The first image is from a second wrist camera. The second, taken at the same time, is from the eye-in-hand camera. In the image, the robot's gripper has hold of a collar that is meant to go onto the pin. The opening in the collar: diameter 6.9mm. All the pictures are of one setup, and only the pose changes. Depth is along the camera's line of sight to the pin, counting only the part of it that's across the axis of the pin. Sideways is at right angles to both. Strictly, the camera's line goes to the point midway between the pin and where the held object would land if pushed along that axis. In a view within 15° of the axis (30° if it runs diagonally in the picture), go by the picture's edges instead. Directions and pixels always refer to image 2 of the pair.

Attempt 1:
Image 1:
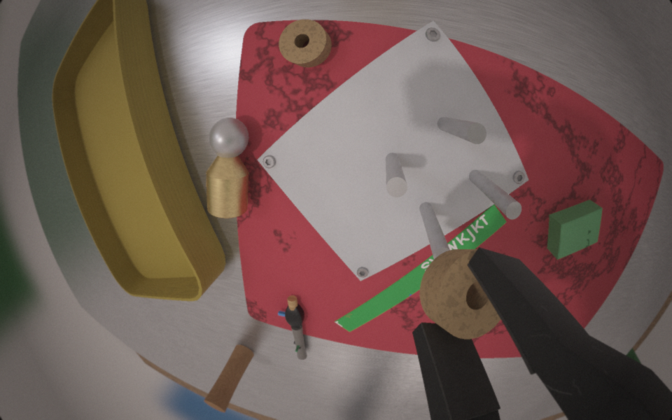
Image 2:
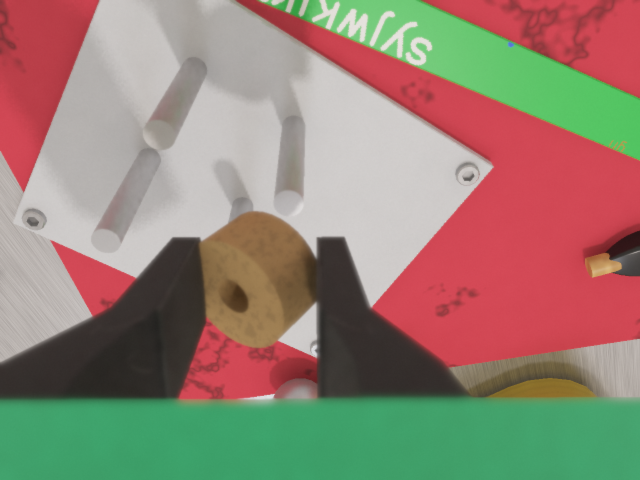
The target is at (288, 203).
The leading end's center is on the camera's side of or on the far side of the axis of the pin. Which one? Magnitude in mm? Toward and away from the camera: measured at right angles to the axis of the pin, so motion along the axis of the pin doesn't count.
1 mm to the far side
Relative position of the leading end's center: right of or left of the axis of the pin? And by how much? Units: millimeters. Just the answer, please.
2 mm left

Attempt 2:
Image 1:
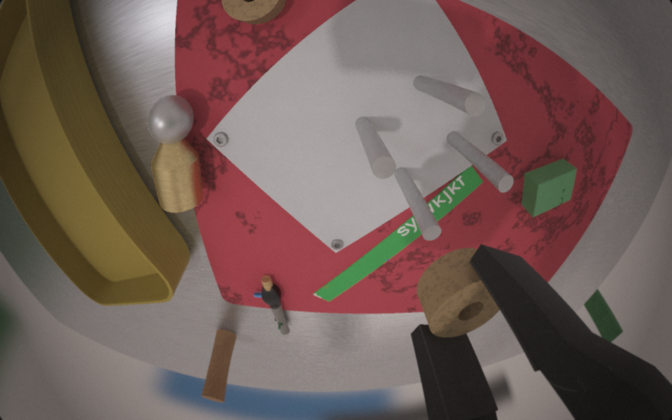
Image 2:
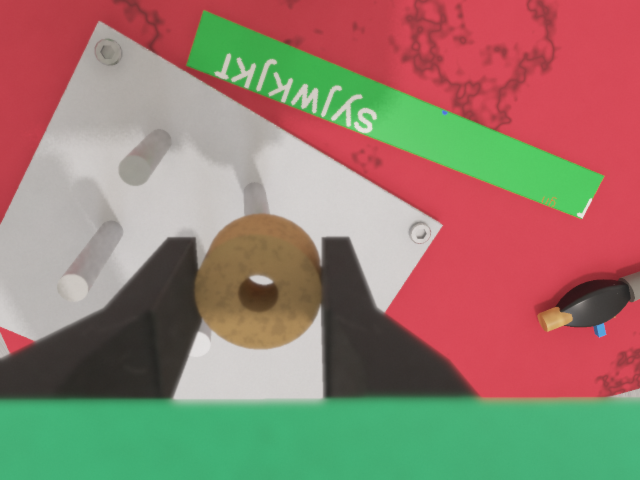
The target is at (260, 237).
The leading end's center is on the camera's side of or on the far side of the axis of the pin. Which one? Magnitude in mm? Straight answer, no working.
0 mm
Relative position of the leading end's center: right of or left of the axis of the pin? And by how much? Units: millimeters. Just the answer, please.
0 mm

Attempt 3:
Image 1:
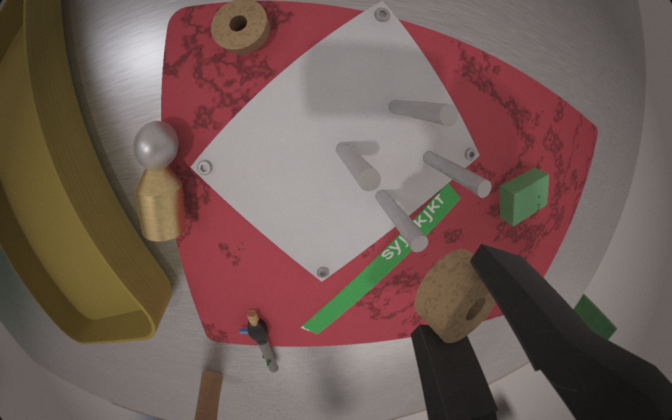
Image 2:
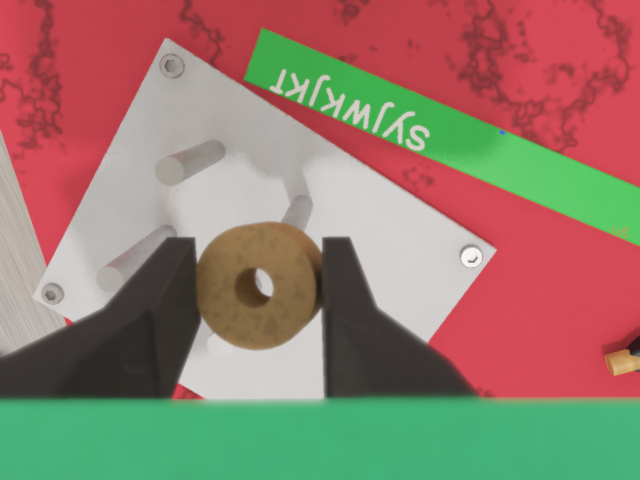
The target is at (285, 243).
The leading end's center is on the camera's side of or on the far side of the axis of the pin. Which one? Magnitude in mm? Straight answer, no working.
1 mm to the far side
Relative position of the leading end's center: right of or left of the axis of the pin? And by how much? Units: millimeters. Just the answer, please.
1 mm right

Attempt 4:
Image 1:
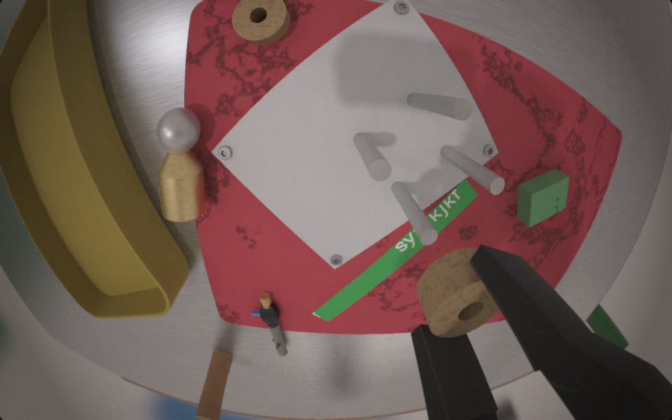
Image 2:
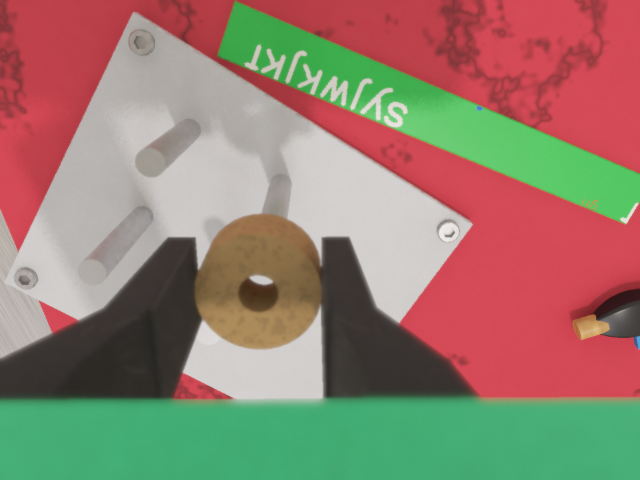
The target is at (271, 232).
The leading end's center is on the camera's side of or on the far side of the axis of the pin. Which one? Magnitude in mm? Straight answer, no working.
0 mm
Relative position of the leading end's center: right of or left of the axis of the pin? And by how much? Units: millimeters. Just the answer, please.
0 mm

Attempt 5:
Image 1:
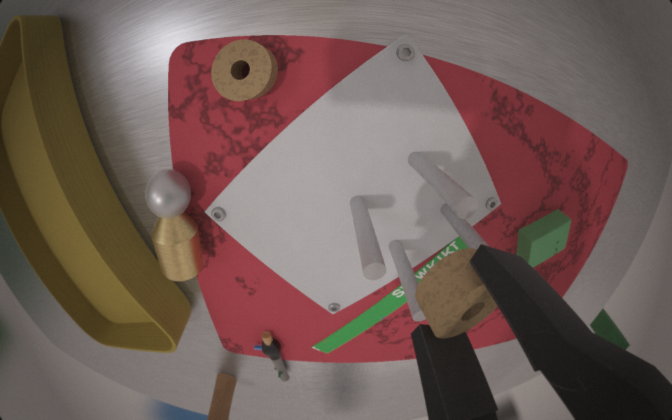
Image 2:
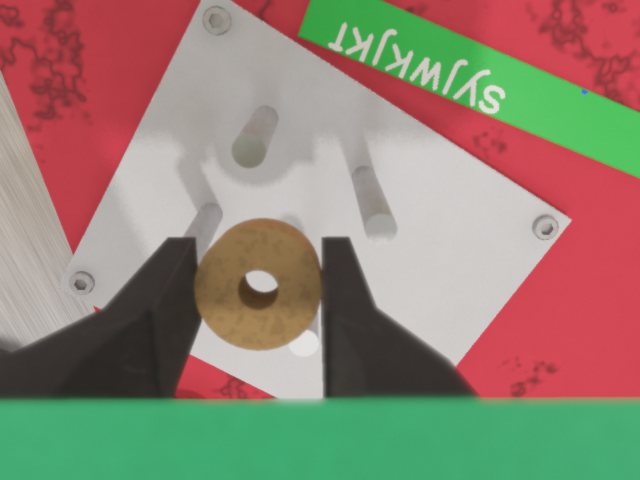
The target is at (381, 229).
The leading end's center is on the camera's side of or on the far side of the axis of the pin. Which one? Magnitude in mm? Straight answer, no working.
6 mm to the far side
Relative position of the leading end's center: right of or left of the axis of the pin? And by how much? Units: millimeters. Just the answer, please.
23 mm left

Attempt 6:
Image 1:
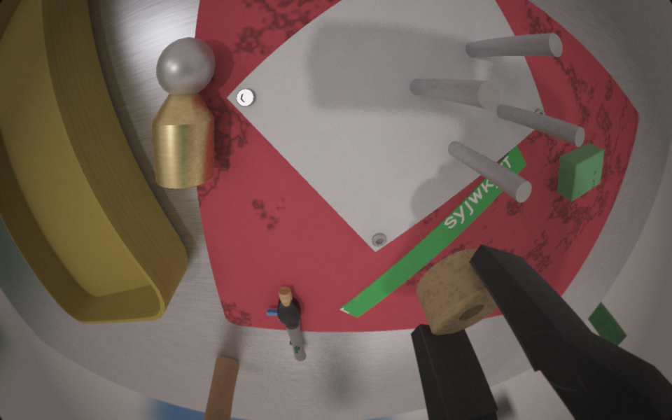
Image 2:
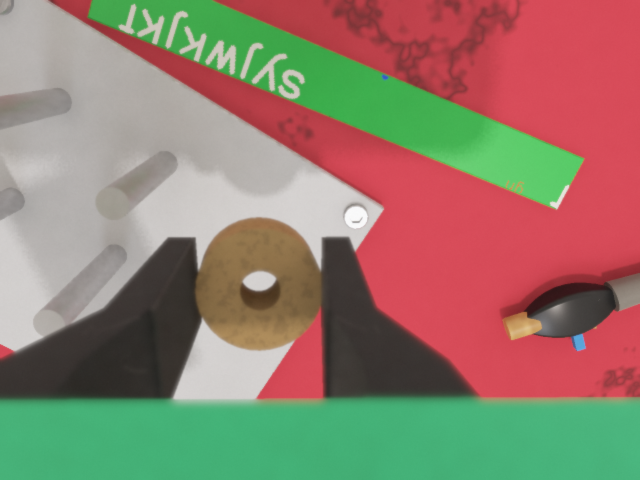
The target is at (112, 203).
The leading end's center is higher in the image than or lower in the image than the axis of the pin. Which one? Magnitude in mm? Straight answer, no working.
12 mm lower
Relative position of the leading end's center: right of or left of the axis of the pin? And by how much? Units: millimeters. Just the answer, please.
28 mm right
